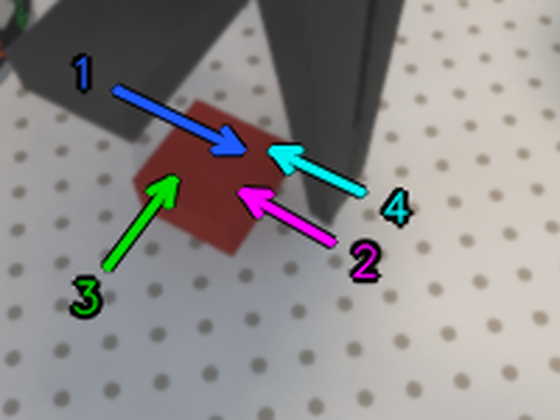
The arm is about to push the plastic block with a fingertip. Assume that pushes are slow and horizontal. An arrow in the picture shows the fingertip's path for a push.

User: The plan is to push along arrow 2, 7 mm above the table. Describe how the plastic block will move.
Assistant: It slides along with almost no turn.
